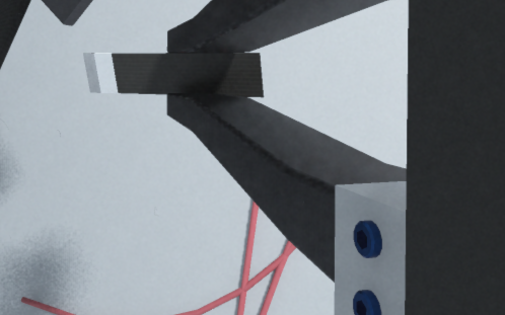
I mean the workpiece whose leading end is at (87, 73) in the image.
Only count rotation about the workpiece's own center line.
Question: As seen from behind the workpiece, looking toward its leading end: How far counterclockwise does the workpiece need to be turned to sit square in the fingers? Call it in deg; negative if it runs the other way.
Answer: -19
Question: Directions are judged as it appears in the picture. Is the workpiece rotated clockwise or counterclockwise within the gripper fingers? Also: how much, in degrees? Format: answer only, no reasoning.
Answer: counterclockwise, 19°
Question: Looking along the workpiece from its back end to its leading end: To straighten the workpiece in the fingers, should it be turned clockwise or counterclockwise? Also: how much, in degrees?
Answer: clockwise, 19°
